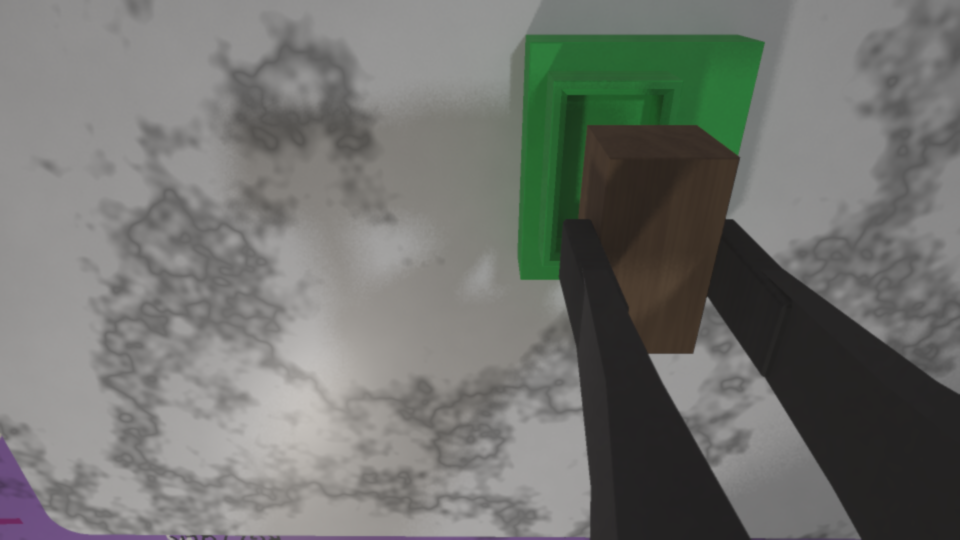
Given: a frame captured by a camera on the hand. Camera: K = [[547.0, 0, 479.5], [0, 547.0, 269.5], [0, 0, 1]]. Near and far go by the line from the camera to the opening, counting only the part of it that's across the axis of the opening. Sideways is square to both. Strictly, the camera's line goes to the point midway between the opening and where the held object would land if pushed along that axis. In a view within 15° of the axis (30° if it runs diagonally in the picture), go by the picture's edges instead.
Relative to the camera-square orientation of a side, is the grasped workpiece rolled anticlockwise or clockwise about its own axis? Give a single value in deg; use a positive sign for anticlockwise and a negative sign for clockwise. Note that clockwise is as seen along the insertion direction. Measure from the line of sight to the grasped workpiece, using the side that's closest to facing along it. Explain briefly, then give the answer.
Across its leading end, its midline runs from [578, 218] to [678, 218]
Square to the camera, that would run from [583, 243] to [674, 192]
So it's rolled about 34° clockwise
=> -34

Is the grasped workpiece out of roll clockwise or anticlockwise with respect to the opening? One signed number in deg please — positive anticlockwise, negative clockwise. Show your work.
Across its leading end, its midline runs from [578, 218] to [678, 218]
Matched to the opening, that would run from [578, 218] to [678, 218]
So it's rolled about 0°
=> 0

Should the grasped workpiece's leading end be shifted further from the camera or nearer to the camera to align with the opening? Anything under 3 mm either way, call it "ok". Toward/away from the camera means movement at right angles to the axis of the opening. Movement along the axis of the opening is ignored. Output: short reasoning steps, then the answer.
Leading end at [628, 218], opening at [607, 181]
Gap along the axis ≈ 26.7 mm
Pushed straight in, it lands at [607, 182]
Its miss has a component of 0.8 px further from the camera
Scale that way ≈ 3.04 px/mm
Offset = 0.8 / 3.04 = 0.3 mm
=> ok

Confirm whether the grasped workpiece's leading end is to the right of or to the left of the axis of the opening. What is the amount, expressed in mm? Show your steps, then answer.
Leading end at [628, 218], opening at [607, 181]
Gap along the axis ≈ 26.7 mm
Pushed straight in, it lands at [607, 182]
Its miss has a component of 0.5 px to the left
Scale that way ≈ 3.45 px/mm
Offset = 0.5 / 3.45 = 0.1 mm
=> 0.1 mm left

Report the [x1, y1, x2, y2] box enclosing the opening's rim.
[556, 96, 666, 255]

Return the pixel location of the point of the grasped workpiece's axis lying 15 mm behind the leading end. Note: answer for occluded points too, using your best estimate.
[643, 244]

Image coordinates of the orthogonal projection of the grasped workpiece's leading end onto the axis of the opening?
[628, 217]
